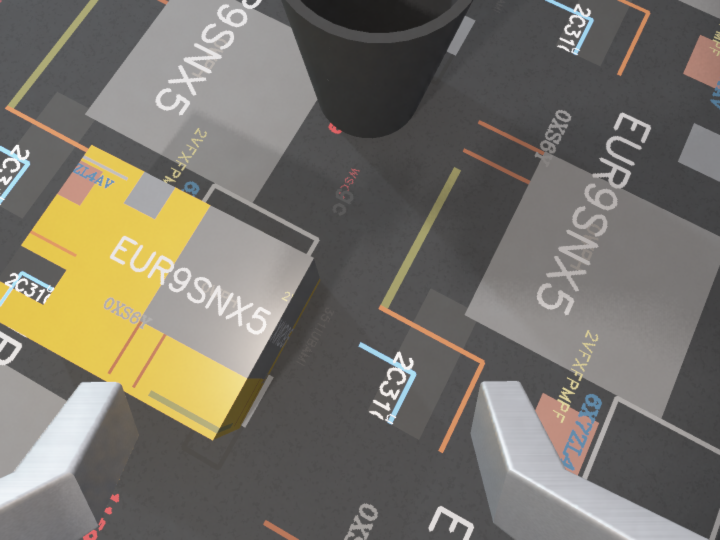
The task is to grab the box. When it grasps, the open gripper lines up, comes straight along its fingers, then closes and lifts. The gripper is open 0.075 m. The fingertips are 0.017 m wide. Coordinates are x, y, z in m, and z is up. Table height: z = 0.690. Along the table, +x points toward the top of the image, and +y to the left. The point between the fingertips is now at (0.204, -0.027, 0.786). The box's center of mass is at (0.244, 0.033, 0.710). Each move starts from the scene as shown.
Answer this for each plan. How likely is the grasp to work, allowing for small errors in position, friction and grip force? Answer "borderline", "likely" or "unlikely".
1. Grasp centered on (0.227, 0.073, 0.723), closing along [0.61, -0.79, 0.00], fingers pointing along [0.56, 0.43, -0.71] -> unlikely
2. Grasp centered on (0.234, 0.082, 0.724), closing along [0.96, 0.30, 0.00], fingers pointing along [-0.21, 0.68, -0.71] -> unlikely
